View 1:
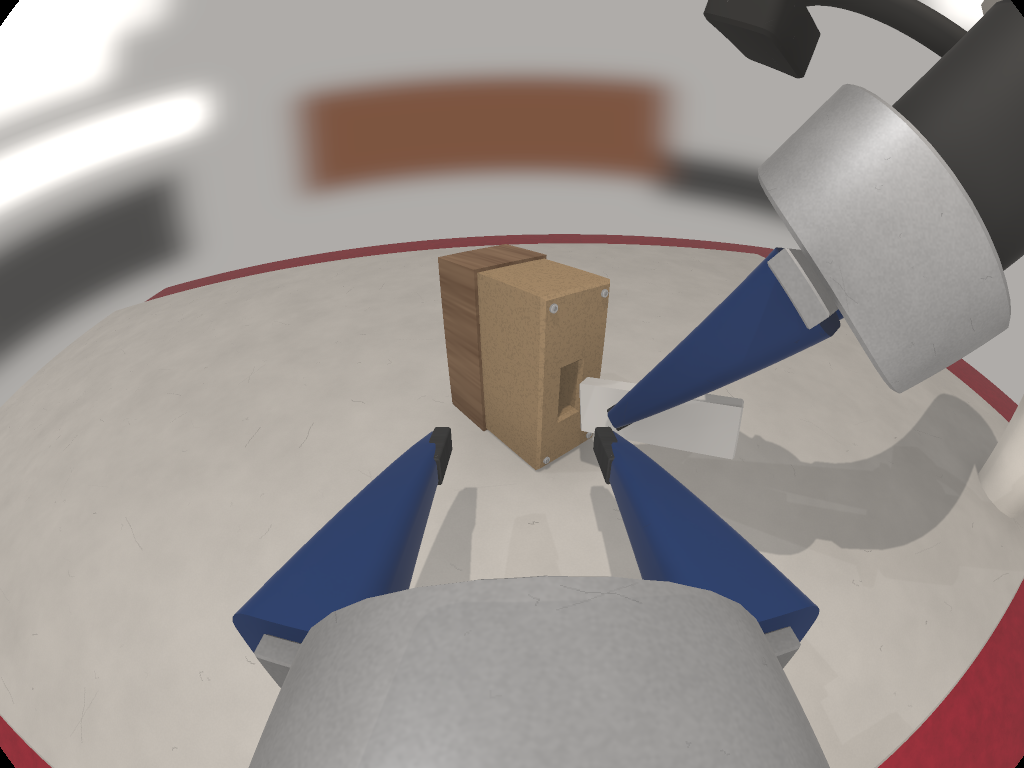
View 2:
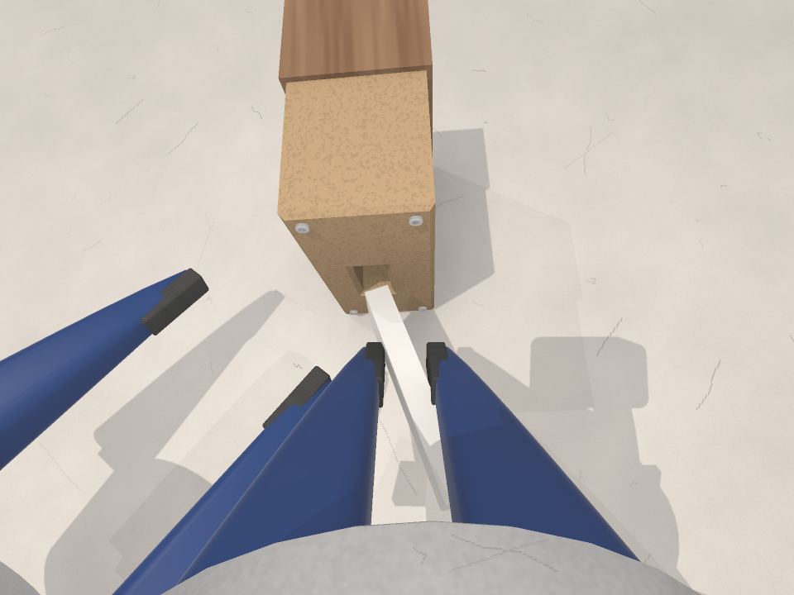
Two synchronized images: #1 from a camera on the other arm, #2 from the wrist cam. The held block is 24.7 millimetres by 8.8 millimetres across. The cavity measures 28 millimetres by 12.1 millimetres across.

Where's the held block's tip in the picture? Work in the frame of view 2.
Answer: (378, 303)

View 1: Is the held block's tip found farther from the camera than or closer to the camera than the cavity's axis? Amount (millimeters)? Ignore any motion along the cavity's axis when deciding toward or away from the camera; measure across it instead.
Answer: 3.5 mm farther

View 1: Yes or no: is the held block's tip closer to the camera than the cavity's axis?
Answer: No

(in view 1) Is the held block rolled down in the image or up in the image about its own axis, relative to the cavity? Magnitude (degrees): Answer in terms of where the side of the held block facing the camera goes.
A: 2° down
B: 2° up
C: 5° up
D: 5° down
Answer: C

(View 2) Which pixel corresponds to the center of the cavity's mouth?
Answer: (373, 281)

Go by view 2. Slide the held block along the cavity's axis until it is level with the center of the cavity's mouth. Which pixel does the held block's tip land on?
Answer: (377, 284)

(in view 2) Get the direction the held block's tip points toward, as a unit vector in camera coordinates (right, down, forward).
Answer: [-0.34, -0.81, 0.48]

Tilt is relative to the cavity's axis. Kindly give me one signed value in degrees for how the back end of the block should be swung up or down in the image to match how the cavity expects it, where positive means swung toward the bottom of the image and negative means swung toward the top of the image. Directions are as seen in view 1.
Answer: +20°

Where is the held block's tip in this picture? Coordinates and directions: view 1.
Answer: (583, 403)

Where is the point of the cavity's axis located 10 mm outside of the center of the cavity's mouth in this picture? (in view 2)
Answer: (373, 306)

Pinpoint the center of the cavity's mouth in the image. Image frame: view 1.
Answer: (570, 391)

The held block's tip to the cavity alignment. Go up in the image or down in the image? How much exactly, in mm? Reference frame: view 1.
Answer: 2.0 mm up

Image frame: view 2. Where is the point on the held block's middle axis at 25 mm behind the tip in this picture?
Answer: (400, 360)

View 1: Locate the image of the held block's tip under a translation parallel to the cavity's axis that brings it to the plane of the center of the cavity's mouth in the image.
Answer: (571, 396)

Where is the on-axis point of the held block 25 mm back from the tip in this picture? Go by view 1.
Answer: (632, 412)

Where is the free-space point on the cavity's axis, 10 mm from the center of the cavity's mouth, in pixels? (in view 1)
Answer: (585, 400)

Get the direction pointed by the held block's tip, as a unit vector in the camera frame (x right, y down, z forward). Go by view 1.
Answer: [-0.83, -0.13, 0.54]

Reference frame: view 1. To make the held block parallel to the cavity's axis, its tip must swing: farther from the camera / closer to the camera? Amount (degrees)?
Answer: 8° farther

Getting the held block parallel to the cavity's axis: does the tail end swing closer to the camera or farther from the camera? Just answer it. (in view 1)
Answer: Closer

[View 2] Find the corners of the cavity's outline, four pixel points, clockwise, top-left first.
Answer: (351, 268), (385, 266), (392, 292), (363, 294)

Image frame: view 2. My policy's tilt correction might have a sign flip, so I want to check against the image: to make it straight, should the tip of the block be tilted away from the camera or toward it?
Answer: The tip should be tilted toward the camera.

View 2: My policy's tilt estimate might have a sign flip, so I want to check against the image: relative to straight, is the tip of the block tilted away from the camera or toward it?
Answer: The tip is tilted away from the camera.
